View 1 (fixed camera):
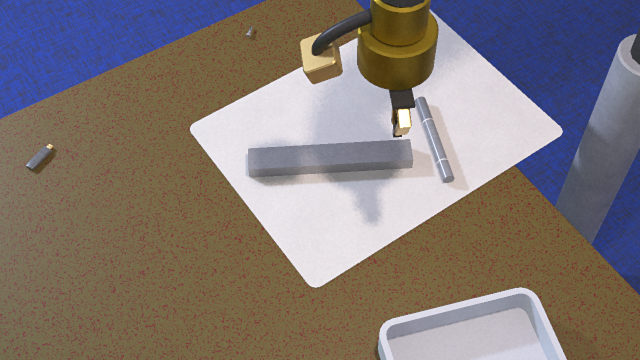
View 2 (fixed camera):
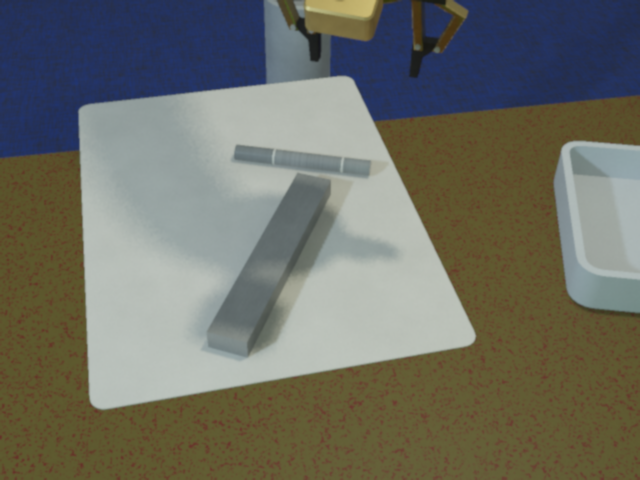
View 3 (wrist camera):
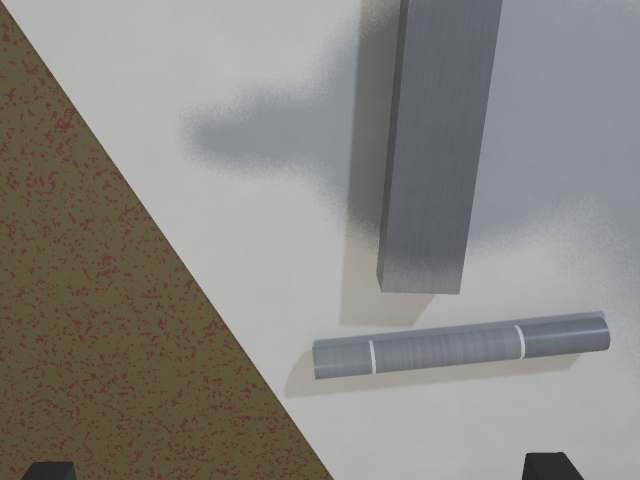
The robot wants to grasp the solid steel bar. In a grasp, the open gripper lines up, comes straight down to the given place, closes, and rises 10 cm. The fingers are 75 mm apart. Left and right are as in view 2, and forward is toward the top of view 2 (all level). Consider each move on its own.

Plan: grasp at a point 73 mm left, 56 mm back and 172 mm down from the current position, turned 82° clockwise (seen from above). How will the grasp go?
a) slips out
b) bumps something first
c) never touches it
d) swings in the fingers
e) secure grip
b

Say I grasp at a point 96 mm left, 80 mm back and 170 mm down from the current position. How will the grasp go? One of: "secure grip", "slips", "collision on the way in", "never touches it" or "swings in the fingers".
swings in the fingers

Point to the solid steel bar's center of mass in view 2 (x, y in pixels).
[275, 256]

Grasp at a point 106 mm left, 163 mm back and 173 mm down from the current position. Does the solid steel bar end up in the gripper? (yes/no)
no

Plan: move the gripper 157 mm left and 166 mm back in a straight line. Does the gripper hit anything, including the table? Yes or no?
No

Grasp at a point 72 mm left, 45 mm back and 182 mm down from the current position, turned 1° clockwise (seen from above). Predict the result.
A finger hits the table on the way in.

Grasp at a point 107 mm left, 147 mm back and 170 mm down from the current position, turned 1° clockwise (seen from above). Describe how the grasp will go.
It swings in the fingers, since they grip too far from its center of mass.

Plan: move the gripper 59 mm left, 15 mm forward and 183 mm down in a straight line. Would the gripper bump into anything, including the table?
Yes

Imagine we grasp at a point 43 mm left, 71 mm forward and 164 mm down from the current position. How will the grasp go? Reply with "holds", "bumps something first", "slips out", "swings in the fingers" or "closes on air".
closes on air

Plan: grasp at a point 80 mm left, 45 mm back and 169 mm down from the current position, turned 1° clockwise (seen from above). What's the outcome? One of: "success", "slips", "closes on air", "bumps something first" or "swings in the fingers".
success

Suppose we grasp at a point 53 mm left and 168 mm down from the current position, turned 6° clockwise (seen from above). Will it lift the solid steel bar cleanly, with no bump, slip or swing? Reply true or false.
false
